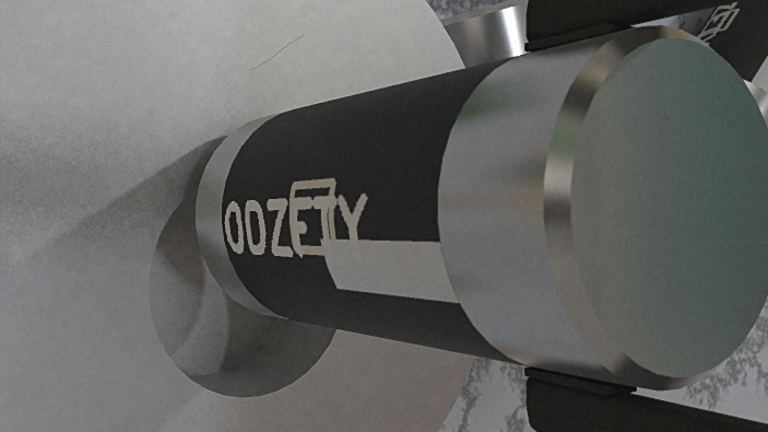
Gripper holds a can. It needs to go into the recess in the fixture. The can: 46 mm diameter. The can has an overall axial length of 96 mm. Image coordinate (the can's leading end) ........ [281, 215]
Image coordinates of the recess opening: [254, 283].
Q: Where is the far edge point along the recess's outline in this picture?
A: [346, 288]

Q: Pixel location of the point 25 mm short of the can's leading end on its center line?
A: [346, 214]

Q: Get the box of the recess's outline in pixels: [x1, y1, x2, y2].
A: [148, 169, 347, 396]

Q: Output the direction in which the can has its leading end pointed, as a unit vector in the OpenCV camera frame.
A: [-0.46, 0.02, 0.89]

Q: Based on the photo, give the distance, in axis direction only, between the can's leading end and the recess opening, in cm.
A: 0.72

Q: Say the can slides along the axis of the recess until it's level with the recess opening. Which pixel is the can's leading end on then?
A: [266, 215]

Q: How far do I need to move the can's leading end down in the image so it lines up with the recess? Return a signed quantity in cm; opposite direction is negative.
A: 1.62

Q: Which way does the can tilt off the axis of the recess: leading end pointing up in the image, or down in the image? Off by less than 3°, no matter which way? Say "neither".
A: neither

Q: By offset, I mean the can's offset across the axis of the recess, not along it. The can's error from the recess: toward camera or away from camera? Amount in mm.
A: Away from camera, 1.6 mm.

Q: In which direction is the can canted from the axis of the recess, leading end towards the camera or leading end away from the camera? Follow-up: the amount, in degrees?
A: 0.1° away

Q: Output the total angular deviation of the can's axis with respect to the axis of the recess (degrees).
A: 1.0
